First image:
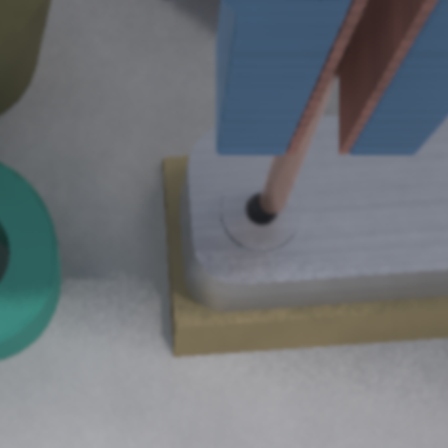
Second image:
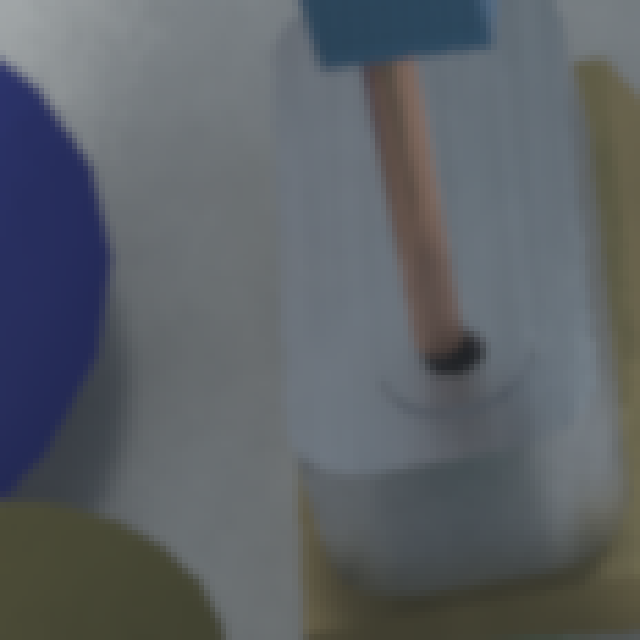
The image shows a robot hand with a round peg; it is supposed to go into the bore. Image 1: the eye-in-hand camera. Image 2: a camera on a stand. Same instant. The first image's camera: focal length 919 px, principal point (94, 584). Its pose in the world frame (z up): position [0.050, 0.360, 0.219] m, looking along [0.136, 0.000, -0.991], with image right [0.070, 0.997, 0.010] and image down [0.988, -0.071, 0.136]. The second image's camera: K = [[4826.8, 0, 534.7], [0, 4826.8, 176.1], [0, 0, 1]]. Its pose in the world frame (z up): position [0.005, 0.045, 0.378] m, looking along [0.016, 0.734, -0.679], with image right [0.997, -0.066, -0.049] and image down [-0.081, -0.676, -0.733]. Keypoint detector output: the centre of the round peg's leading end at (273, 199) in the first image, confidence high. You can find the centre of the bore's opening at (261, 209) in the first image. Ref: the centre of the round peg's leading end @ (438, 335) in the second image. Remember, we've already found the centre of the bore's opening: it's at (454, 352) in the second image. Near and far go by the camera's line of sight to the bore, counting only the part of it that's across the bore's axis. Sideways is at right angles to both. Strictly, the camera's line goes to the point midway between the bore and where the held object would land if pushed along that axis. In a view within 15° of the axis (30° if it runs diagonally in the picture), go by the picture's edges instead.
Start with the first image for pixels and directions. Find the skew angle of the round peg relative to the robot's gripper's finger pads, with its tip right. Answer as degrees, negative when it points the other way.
4
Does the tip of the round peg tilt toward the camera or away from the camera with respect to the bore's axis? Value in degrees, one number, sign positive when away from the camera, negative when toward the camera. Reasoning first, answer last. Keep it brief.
If it were straight, the round peg would be seen about 25° from end-on
It's seen about 19° from end-on
Its rear end leans 25 - 19 = 6° toward the camera, so its tip points away from the camera
=> 6
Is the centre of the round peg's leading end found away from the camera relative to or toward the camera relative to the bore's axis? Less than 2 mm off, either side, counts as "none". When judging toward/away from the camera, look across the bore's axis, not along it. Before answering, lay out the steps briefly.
The first image: tip at (273, 199), bore at (261, 209)
The second image: tip at (438, 335), bore at (454, 352)
Let g be the gap along the axis, d the offset away from the first image's camera, and s the offset to the right in the first image
s ≈ 1.4 mm
In the first image it looks 2.5 mm out along the axis: 0.41 g + 0.91 d - 0.01 s = 2.5
In the second image it looks 2.2 mm out along the axis: 0.72 g + 0.42 d + 0.56 s = 2.2
Solving: g = 0.5 mm, d = 2.5 mm
=> away
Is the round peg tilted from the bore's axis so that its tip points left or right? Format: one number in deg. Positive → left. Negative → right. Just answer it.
-2
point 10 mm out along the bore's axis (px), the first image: (271, 187)
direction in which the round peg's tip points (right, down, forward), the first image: [0.07, -0.08, 0.99]
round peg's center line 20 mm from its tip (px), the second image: (414, 207)
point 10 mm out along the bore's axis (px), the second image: (435, 285)
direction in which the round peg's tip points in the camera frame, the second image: [0.10, 0.67, 0.74]
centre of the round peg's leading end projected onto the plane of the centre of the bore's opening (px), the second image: (439, 338)
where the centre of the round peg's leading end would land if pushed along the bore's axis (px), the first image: (273, 200)
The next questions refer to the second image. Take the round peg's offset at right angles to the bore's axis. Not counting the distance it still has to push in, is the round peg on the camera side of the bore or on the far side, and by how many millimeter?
On the far side, 2.6 mm.
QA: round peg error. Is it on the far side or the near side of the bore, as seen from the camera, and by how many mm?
Far side, 2.6 mm
